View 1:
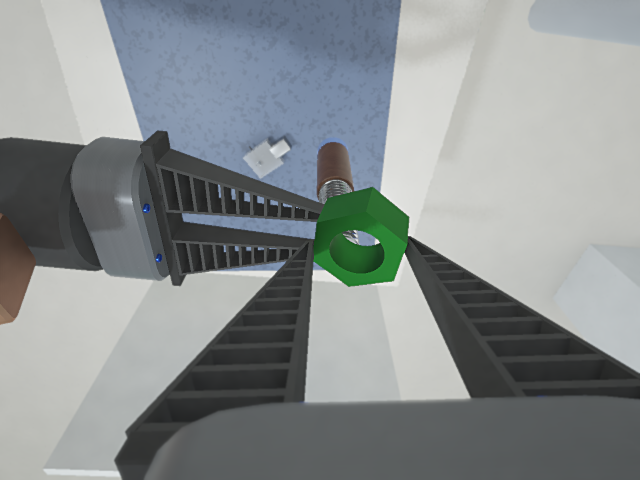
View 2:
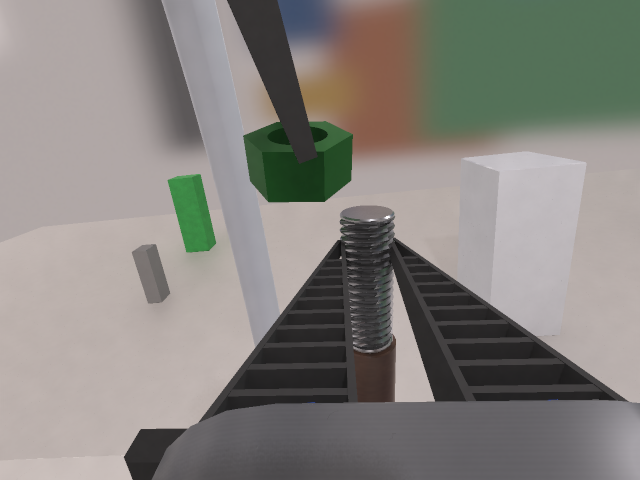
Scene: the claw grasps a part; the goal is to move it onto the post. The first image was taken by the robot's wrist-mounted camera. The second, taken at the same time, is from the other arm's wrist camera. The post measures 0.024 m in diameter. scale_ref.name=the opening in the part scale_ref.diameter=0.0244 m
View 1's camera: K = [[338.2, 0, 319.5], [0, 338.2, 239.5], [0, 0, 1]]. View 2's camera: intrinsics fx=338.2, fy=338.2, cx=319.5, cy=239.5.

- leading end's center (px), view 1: (363, 225)
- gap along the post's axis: 13.0 mm
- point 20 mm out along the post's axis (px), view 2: (366, 164)
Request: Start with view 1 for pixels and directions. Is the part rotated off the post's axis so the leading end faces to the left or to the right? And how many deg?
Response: right, 14°
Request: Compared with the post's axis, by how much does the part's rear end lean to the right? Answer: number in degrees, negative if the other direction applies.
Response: -14
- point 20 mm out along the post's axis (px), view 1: (341, 276)
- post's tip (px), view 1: (339, 251)
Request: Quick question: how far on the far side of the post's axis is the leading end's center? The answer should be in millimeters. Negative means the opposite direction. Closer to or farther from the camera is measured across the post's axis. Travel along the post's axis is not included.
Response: -25.4
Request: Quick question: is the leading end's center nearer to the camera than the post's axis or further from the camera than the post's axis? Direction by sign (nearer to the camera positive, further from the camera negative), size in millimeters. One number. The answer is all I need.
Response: 25.4
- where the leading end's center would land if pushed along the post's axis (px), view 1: (361, 211)
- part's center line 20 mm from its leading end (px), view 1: (356, 252)
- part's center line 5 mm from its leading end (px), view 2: (299, 170)
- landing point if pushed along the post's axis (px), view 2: (302, 210)
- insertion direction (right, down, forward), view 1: [0.00, -0.61, 0.79]
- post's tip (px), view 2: (366, 211)
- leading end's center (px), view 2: (300, 181)
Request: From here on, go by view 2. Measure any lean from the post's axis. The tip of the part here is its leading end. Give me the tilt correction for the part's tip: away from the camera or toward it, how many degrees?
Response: Toward the camera, 14°
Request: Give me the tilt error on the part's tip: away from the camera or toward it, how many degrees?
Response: Away from the camera, 14°
